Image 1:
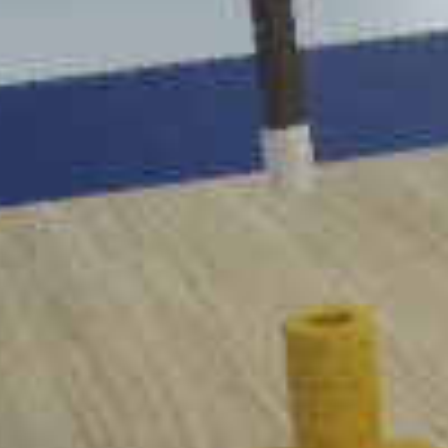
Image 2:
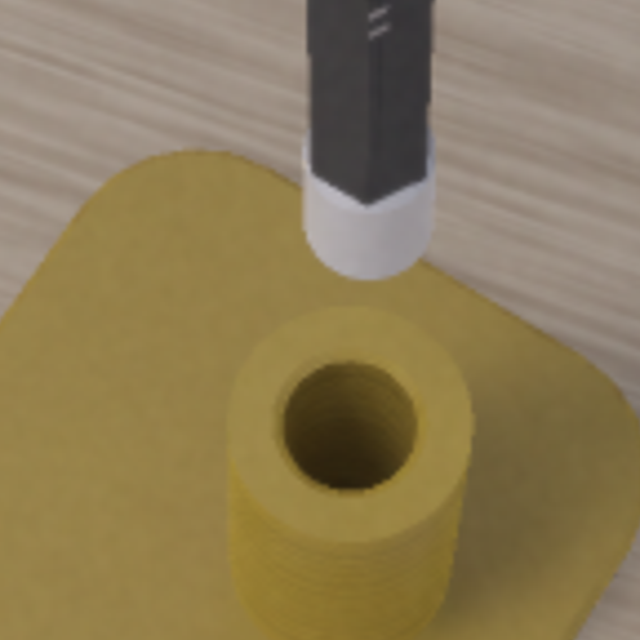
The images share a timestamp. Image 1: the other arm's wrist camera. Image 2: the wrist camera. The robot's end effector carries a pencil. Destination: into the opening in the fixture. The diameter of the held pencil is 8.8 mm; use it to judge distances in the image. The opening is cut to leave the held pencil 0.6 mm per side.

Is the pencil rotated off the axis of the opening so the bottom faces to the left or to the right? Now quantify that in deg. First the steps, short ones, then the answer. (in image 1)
Bottom at [291, 192]
30 mm back along its center line: [274, 31]
If it were straight, that would be at [277, 30]
The difference has a component of 3.5 px to the left
At about 5.56 px/mm, that's 3.5 / 5.56 = 0.6 mm
Its top leans asin(0.6 / 30) = 1° that way, so its bottom points to the right
=> 1 degree right

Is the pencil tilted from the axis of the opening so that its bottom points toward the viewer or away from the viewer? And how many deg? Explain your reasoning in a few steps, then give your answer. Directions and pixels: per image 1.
If it were straight, the pencil would be seen about 76° from end-on
It's seen about 73° from end-on
Its top leans 76 - 73 = 3° toward the viewer, so its bottom points away from the viewer
=> 3 degrees away

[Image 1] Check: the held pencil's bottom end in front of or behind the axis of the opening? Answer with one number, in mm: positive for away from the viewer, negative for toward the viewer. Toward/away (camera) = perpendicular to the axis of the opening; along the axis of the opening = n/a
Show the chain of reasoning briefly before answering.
Image 1: bottom at [291, 192], opening at [327, 317]
Image 2: bottom at [368, 225], opening at [350, 422]
Let g be the gap along the axis, d the offset away from image 1's camera, and s the offset to the right in image 1
s ≈ -4.9 mm
In image 1 it looks 23.8 mm out along the axis: 0.95 g + 0.32 d = 23.8
In image 2 it looks 0.3 mm across the axis (right is positive): 0.86 d - 0.5 s = 0.3
Solving: g = 25.9 mm, d = -2.5 mm
=> -2.5

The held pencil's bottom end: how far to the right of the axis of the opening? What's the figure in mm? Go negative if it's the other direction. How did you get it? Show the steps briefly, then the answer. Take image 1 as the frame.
Bottom at [291, 192], opening at [327, 317]
Gap along the axis ≈ 26.0 mm
Pushed straight in, it lands at [303, 324]
Its miss has a component of 25.3 px to the left
Scale that way ≈ 5.17 px/mm
Offset = 25.3 / 5.17 = 4.9 mm
=> -4.9
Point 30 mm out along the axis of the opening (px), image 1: [315, 166]
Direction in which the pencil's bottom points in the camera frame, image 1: [0.09, 0.90, 0.42]
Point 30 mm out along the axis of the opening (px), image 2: [360, 280]
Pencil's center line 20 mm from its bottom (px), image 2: [370, 101]
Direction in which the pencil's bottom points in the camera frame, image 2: [0.00, 0.49, 0.87]
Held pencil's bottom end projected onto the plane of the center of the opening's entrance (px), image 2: [359, 352]

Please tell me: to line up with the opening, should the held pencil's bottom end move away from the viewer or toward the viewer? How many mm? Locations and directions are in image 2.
5.5 mm toward
